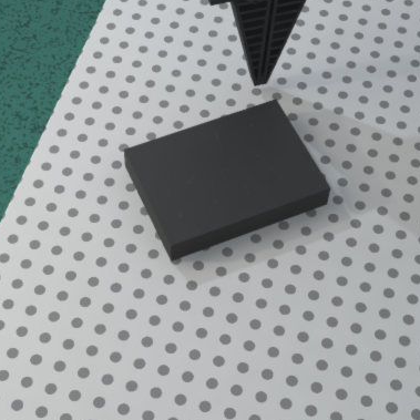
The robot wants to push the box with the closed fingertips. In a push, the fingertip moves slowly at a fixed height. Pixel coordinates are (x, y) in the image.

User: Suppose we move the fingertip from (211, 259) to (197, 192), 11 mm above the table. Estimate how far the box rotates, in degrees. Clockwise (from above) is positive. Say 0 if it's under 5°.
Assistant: 21
